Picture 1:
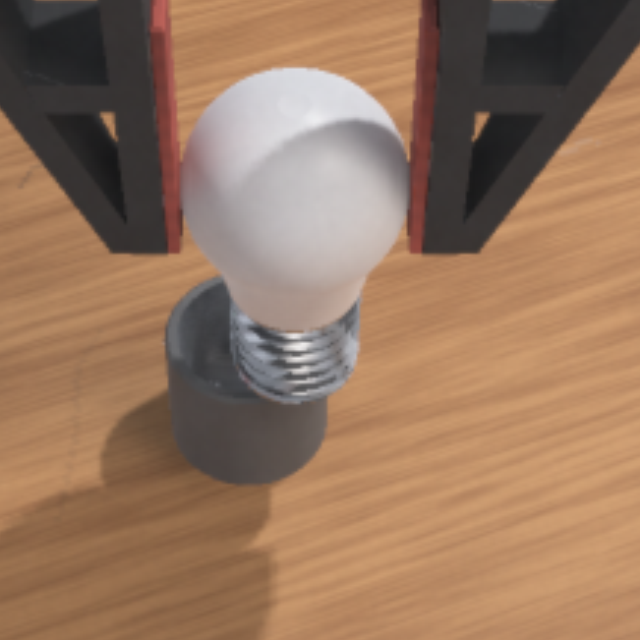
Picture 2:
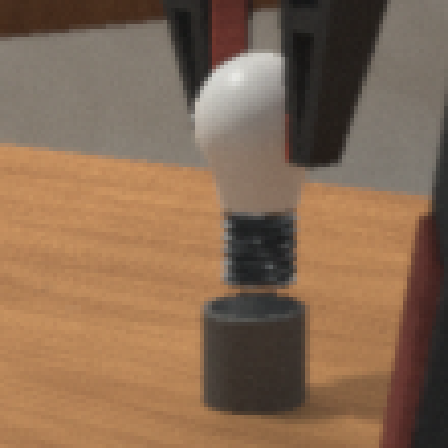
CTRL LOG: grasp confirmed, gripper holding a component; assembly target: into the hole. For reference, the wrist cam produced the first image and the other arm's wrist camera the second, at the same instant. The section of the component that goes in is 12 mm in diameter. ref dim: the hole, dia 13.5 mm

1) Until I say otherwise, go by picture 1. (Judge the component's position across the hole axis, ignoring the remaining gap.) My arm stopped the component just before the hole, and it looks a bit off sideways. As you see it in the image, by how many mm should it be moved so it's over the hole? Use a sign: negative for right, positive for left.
+4.5 mm

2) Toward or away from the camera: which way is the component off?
Toward the camera

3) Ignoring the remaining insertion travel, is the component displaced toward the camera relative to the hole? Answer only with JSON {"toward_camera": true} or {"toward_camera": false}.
{"toward_camera": true}
